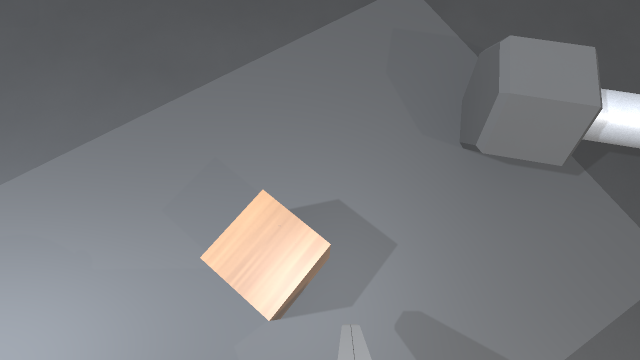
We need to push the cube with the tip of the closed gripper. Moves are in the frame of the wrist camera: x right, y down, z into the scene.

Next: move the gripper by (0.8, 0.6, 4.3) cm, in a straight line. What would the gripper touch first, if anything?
The table

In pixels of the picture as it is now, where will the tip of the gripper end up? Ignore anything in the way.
(359, 306)

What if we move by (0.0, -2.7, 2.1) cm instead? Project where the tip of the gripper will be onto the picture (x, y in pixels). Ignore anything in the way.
(345, 248)

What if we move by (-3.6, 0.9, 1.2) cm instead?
(260, 339)

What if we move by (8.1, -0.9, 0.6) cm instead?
(555, 301)

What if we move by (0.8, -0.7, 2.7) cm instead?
(362, 291)
